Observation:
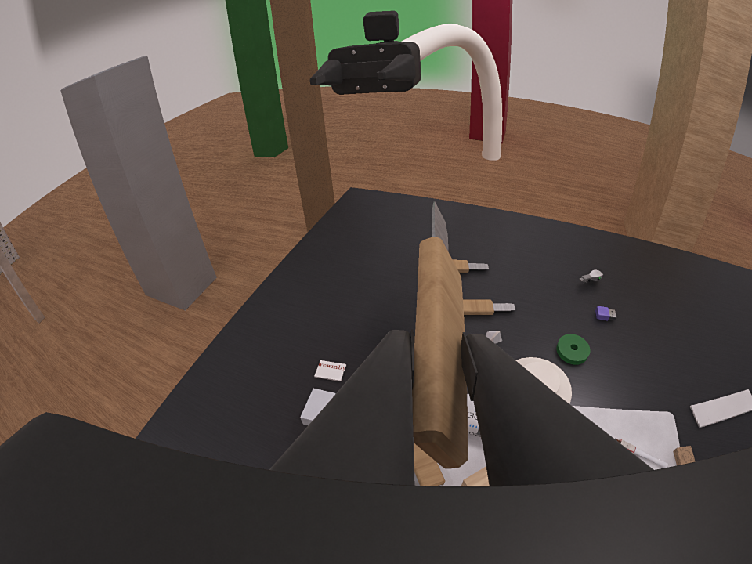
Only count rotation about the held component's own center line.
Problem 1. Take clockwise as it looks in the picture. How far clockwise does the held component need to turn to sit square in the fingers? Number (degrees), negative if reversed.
28.8
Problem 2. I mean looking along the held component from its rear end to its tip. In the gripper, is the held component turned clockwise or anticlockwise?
Anticlockwise
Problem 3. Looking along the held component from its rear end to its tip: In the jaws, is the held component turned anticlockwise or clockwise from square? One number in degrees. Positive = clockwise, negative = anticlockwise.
-28.8
